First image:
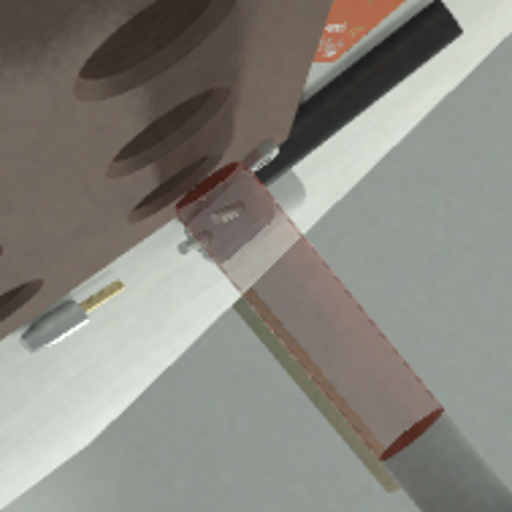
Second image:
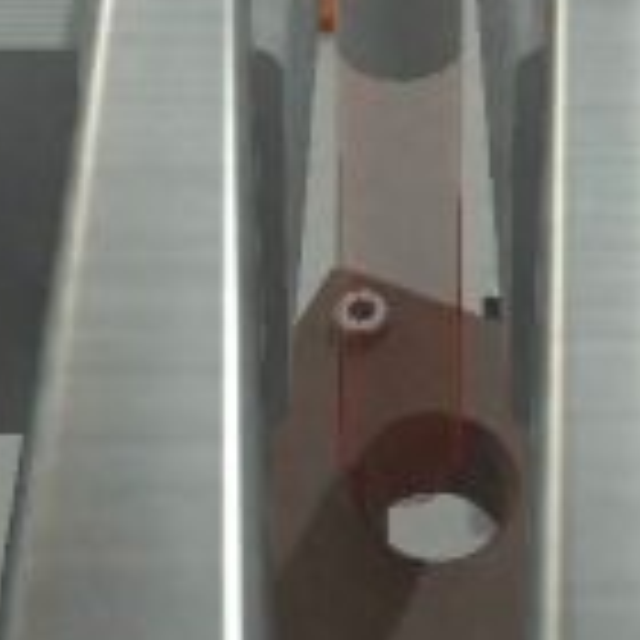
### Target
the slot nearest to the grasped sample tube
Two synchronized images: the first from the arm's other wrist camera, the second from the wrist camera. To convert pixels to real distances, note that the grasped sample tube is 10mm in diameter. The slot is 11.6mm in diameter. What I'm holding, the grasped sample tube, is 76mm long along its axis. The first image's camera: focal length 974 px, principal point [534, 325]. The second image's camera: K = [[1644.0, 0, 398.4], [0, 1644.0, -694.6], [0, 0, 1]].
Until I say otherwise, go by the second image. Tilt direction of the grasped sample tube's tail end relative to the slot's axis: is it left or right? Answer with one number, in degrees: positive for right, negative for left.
0
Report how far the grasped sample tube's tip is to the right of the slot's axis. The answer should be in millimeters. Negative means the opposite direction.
-3.0
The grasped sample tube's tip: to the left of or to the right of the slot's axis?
Left
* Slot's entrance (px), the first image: [175, 187]
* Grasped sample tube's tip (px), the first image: [207, 185]
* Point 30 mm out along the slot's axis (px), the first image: [340, 387]
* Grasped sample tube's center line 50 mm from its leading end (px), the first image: [472, 509]
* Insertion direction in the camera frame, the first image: [-0.61, -0.78, -0.15]
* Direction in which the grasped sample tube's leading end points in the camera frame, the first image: [-0.61, -0.78, -0.15]
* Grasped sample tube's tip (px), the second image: [398, 458]
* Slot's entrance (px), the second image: [435, 483]
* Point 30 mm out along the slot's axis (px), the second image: [437, 155]
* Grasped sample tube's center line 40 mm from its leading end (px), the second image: [398, 14]
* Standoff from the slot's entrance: 1.9 mm
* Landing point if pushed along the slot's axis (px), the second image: [398, 478]
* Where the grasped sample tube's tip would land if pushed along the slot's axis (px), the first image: [196, 171]
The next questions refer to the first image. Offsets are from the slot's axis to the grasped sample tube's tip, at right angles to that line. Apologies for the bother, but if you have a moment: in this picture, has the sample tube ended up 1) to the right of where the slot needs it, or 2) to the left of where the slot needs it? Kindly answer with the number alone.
1
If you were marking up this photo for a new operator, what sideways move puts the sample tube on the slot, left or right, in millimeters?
Left, 3.0 mm
